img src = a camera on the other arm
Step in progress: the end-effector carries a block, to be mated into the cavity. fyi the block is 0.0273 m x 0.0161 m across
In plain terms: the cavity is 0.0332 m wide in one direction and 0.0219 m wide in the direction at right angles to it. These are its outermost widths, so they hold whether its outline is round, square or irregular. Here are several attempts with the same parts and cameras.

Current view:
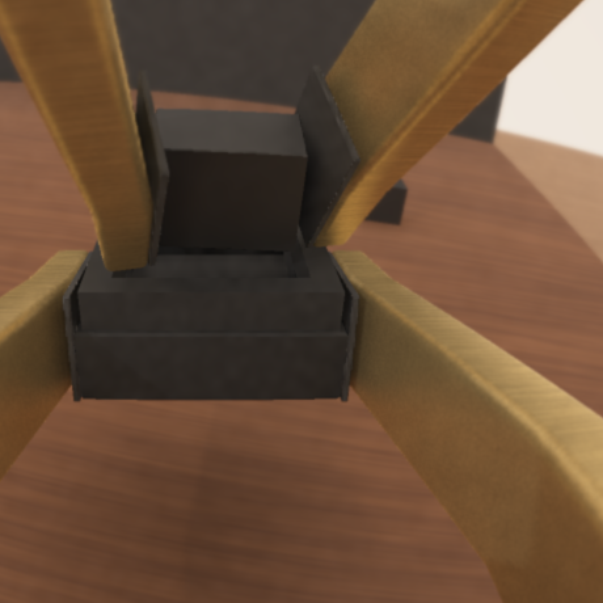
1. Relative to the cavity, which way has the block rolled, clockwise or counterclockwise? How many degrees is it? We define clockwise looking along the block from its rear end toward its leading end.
Clockwise, 2°
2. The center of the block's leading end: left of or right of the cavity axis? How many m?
Right, 0.0026 m
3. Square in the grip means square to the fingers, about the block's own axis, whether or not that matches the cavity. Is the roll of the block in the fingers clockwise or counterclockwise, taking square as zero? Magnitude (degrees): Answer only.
Clockwise, 17°
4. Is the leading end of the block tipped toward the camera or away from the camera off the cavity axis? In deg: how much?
Away, 13°
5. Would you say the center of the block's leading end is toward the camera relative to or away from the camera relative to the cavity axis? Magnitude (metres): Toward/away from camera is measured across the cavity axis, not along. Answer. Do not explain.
Toward, 0.0001 m
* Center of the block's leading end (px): (223, 224)
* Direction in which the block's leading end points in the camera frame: [-0.02, 0.72, 0.69]

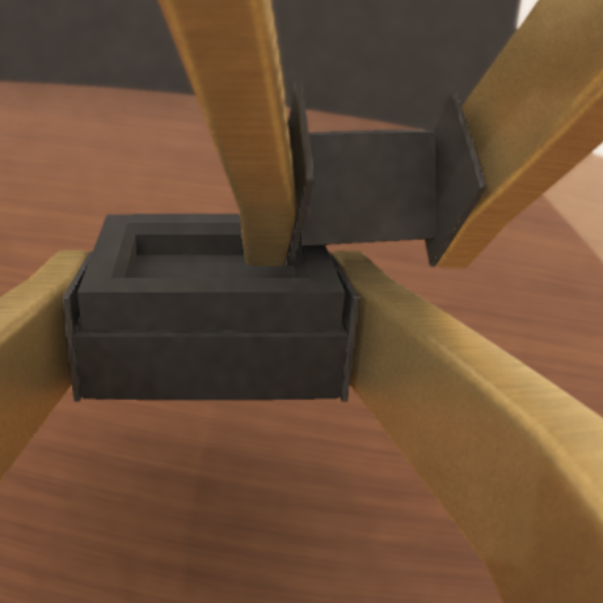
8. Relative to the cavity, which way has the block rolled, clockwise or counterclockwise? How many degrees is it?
0°
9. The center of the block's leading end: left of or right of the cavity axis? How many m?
Right, 0.0307 m
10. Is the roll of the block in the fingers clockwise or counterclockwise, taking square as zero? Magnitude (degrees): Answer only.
Clockwise, 1°
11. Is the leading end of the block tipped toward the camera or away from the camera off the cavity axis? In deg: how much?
Toward, 13°
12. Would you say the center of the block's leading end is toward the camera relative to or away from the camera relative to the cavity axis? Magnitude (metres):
Away, 0.0049 m
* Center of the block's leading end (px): (361, 235)
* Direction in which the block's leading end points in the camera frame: [0.07, 0.96, 0.29]
